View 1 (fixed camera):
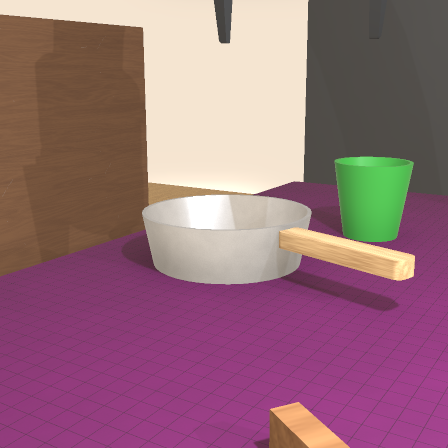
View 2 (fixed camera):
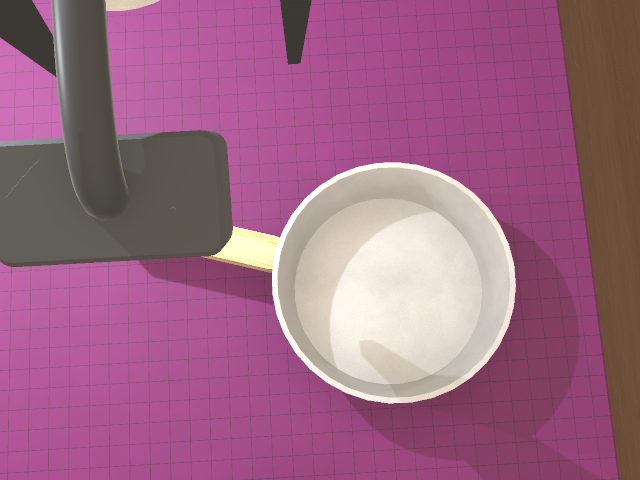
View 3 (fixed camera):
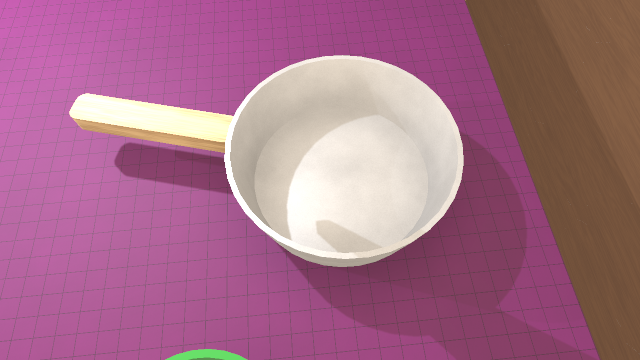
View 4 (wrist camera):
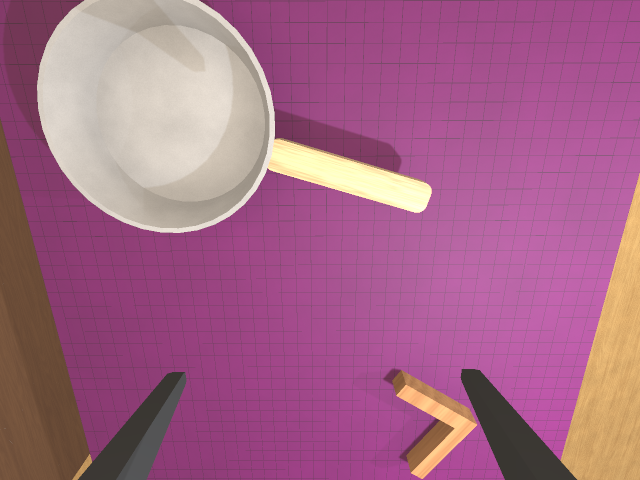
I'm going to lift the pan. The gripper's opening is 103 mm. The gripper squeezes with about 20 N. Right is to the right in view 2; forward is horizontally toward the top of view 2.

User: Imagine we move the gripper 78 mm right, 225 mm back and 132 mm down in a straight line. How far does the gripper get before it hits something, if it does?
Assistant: About 248 mm
